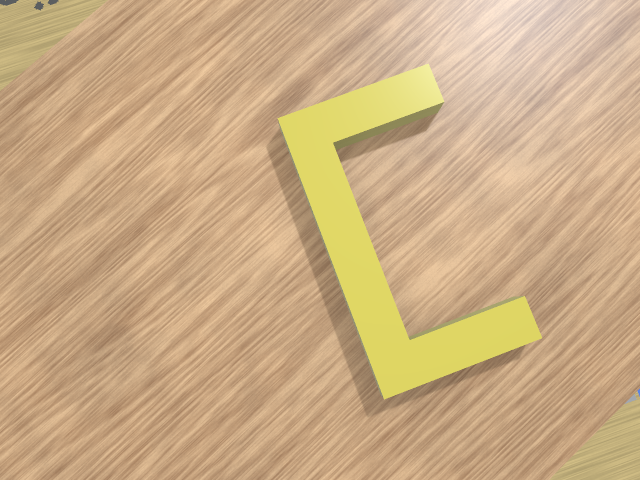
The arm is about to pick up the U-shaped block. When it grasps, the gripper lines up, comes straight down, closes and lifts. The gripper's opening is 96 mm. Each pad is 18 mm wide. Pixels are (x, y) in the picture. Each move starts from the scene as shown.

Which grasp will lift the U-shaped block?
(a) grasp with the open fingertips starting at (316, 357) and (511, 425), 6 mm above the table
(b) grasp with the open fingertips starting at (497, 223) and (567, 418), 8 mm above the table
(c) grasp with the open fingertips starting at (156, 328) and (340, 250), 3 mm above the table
(b)
